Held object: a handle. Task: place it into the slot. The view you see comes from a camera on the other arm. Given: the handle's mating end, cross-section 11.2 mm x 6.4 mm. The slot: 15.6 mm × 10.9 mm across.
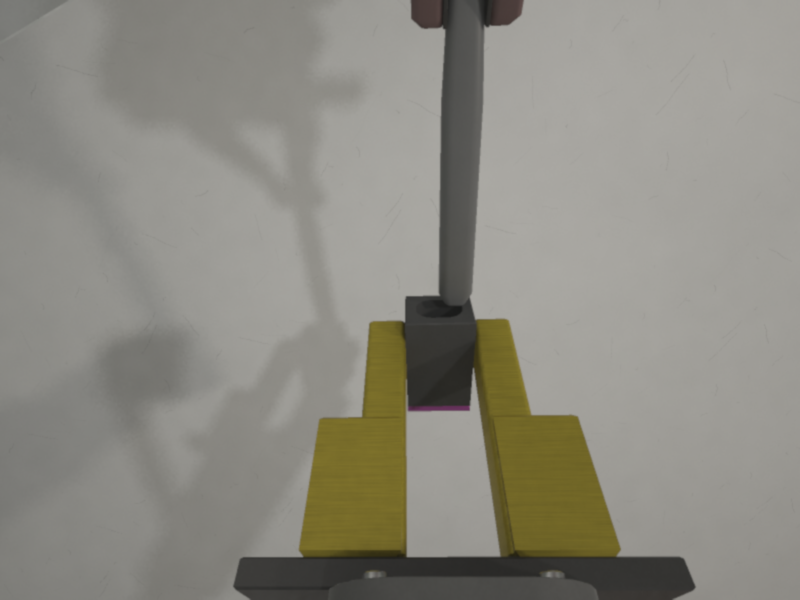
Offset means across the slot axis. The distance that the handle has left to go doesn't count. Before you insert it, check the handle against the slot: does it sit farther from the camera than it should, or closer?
Farther

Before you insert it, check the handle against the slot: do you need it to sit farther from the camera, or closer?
Closer

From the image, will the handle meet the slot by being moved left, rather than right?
Yes

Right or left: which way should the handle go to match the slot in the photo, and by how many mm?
Left, 5.2 mm

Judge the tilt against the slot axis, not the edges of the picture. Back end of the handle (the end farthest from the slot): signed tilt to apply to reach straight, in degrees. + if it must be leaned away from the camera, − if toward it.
-2°
